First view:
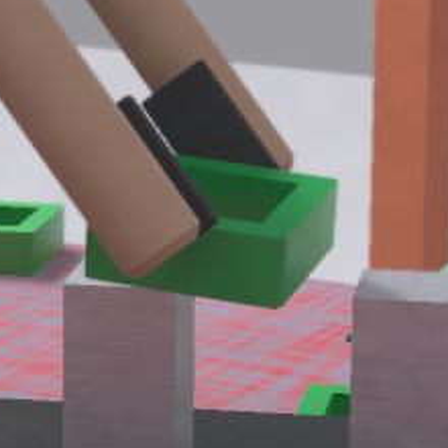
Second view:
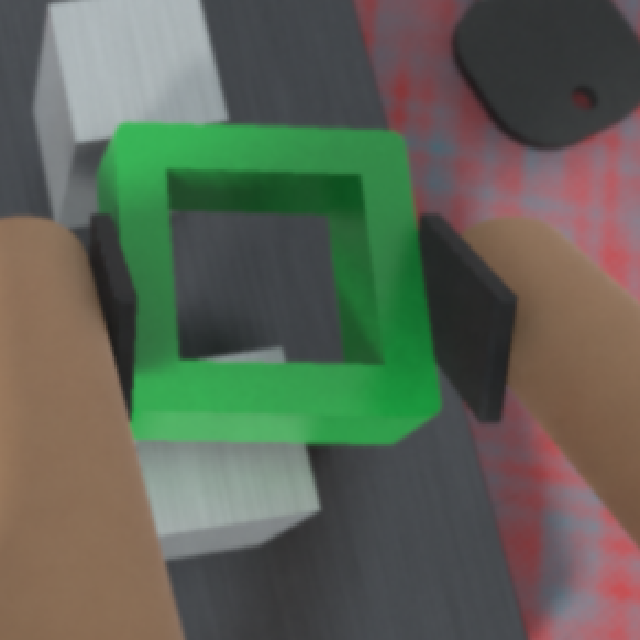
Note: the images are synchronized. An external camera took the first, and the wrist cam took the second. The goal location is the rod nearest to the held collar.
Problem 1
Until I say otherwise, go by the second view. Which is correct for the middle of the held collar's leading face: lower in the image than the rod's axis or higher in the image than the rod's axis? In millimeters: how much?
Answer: Higher, 14.3 mm

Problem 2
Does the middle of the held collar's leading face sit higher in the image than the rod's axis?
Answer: Yes

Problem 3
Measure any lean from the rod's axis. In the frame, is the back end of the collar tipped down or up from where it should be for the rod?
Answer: up

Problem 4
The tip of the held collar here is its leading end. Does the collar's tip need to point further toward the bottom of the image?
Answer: No

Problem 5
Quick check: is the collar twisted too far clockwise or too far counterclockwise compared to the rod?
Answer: clockwise

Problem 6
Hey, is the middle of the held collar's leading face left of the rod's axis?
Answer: No

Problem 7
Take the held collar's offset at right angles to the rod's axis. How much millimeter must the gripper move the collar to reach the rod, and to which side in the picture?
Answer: 2.9 mm to the left

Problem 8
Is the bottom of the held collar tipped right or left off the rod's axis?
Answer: Left

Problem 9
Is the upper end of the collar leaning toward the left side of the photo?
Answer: No
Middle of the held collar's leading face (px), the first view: [212, 261]
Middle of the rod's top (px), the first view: [130, 272]
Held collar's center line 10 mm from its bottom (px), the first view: [215, 199]
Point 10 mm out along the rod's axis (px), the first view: [130, 210]
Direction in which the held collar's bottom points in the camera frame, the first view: [-0.07, 0.96, 0.29]
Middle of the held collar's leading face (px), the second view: [243, 301]
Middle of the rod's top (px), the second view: [219, 439]
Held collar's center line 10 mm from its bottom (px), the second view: [269, 268]
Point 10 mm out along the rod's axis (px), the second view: [236, 422]
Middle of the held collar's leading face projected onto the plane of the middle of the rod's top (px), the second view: [237, 309]
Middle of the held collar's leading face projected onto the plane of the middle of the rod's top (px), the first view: [211, 284]

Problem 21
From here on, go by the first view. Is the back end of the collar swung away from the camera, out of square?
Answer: No
